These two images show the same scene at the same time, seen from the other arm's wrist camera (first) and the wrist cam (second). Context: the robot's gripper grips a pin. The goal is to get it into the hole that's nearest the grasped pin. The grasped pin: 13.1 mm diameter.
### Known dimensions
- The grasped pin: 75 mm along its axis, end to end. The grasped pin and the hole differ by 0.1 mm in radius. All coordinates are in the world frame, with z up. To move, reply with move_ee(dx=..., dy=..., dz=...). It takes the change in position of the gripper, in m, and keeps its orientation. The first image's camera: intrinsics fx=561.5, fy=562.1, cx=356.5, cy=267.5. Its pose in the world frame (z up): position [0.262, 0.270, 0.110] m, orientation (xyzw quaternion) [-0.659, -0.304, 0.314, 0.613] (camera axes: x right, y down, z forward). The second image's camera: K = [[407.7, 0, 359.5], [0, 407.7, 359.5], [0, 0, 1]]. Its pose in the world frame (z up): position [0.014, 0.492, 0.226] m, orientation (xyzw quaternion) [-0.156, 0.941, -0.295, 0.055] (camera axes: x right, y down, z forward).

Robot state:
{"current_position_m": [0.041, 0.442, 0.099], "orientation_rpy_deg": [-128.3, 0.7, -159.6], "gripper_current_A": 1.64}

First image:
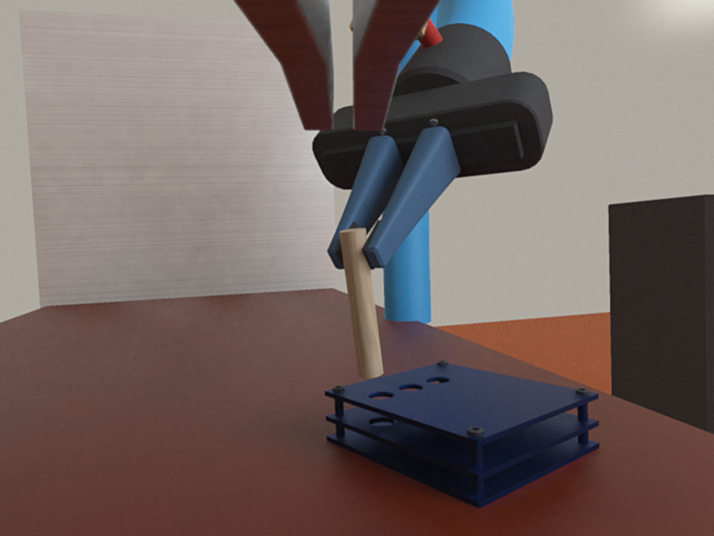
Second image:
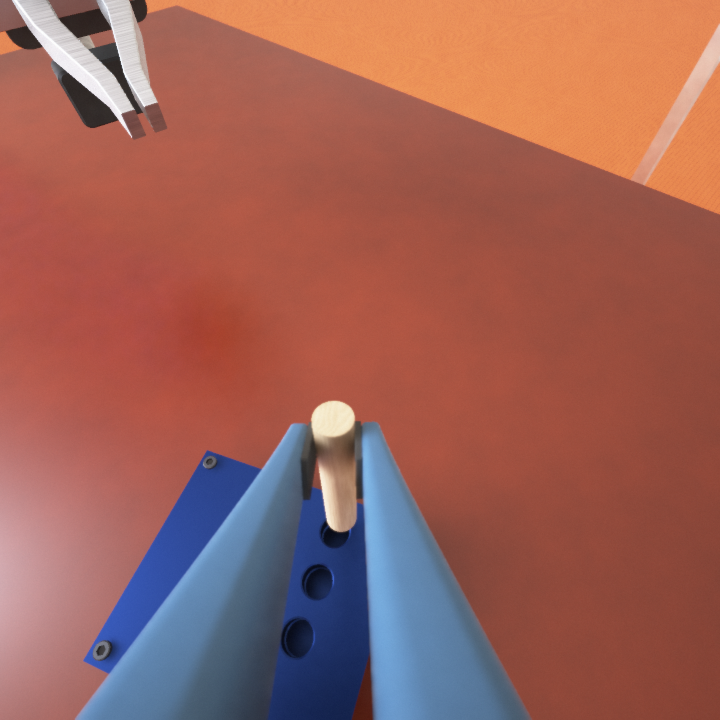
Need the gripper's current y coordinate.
0.442 m
